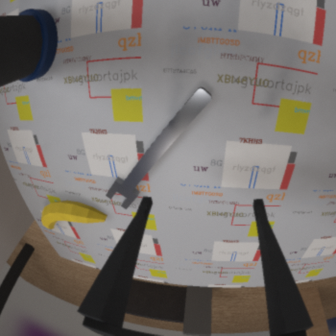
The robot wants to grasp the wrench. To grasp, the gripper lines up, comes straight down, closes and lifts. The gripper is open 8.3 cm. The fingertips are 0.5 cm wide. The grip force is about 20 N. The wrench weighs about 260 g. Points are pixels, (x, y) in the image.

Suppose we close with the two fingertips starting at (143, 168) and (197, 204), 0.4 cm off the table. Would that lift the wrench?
No.
